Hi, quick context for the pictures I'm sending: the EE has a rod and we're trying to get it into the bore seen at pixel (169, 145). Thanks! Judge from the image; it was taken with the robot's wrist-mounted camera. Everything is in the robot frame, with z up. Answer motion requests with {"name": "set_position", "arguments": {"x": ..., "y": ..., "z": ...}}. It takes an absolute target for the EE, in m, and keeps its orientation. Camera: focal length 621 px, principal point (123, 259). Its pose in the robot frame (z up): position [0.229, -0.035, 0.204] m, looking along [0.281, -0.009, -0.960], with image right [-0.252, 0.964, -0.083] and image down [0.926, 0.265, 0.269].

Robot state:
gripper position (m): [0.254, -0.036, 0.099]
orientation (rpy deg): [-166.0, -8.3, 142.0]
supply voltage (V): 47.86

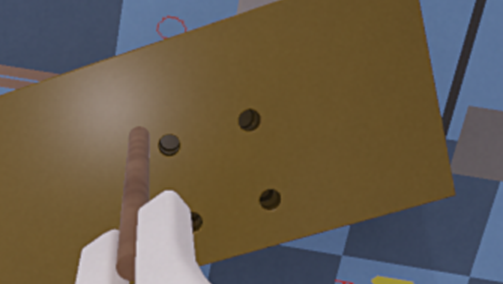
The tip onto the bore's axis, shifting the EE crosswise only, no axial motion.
{"name": "set_position", "arguments": {"x": 0.256, "y": -0.028, "z": 0.099}}
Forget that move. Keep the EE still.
{"name": "set_position", "arguments": {"x": 0.254, "y": -0.036, "z": 0.099}}
